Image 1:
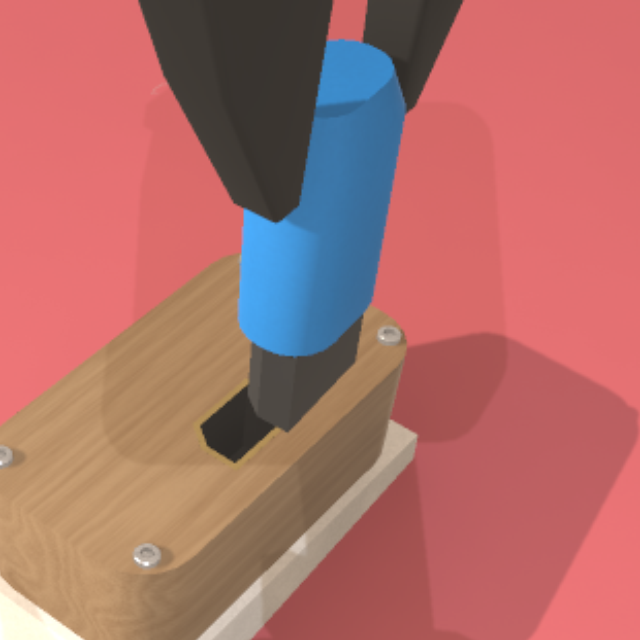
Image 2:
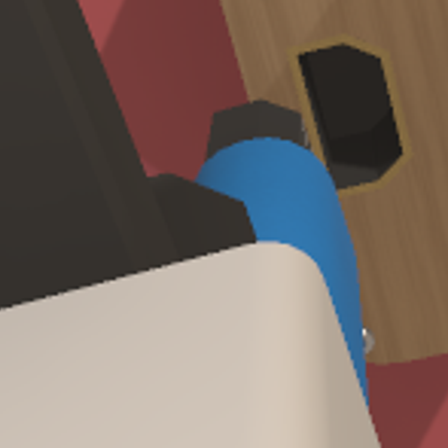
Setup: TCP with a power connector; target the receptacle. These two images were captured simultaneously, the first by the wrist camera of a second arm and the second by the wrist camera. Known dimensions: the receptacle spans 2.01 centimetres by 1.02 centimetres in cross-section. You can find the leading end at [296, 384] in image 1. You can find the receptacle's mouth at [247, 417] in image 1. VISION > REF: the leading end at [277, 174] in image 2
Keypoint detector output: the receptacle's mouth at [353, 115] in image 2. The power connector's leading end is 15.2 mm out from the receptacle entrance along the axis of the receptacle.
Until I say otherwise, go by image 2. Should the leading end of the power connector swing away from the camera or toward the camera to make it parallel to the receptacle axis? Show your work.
Leading end at [277, 174]
10 mm back along its center line: [275, 209]
If it were straight, that would be at [277, 213]
The difference has a component of 3.5 px toward the camera
At about 7.81 px/mm, that's 3.5 / 7.81 = 0.4 mm
Its back end leans asin(0.4 / 10) = 2° that way, so its leading end points away from the camera
So: toward
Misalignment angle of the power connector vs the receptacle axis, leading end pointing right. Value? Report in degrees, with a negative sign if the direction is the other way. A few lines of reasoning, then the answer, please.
Leading end at [277, 174]
10 mm back along its center line: [275, 209]
If it were straight, that would be at [277, 213]
The difference has a component of 0.8 px left
At about 8.82 px/mm, that's 0.8 / 8.82 = 0.1 mm
Its back end leans asin(0.1 / 10) = 1° that way, so its leading end points right
So: 1
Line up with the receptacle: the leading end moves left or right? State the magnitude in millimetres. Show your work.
Leading end at [277, 174], receptacle at [353, 115]
Gap along the axis ≈ 15.2 mm
Pushed straight in, it lands at [278, 122]
Its miss has a component of 75.8 px left
Scale that way ≈ 7.69 px/mm
Offset = 75.8 / 7.69 = 9.9 mm
So: right, 9.9 mm
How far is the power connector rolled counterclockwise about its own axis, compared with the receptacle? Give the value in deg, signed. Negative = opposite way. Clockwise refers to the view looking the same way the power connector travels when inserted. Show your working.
Across its leading end, its midline runs from [238, 184] to [316, 163]
Matched to the receptacle, that would run from [238, 183] to [317, 165]
So it's rolled about 2° counterclockwise
So: 2
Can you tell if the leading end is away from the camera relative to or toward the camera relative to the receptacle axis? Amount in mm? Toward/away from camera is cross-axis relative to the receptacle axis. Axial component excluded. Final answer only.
away, 0.4 mm
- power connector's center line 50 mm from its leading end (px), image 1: [329, 105]
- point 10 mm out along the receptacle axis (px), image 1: [252, 375]
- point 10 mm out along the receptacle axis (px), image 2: [357, 148]
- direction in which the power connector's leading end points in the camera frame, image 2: [0.02, -0.43, 0.90]
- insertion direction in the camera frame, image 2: [0.01, -0.47, 0.88]
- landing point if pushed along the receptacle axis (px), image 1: [287, 449]
